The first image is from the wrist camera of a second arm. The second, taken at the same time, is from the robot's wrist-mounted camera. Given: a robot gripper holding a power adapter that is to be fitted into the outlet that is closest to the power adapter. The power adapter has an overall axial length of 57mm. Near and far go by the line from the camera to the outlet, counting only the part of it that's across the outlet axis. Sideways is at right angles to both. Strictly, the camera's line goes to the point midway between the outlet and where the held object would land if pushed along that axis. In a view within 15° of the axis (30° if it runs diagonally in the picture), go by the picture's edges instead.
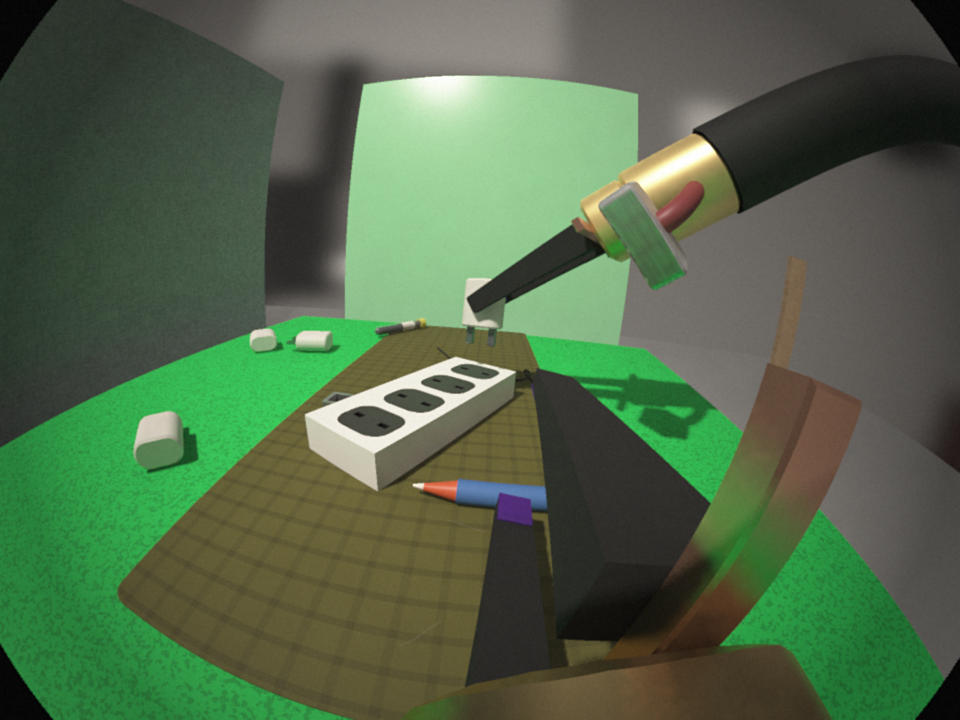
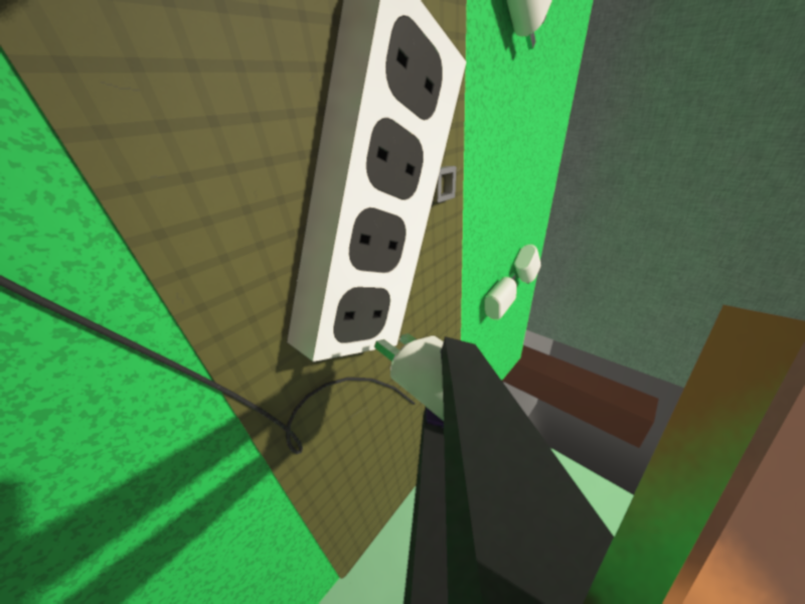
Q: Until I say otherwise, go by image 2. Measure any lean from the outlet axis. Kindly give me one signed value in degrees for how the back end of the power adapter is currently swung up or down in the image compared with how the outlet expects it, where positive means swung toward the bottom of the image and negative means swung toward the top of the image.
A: +8°

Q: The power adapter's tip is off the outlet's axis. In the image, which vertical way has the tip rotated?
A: Up

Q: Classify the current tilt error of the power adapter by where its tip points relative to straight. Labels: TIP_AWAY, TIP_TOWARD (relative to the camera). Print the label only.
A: TIP_TOWARD

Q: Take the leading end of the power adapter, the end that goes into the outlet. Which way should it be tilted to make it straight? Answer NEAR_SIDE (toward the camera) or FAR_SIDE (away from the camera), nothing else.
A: FAR_SIDE

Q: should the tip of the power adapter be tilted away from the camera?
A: yes

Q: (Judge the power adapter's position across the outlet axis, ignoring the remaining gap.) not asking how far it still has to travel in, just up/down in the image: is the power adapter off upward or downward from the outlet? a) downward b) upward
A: a

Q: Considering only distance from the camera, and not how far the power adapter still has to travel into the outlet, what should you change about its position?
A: Move it closer to the camera
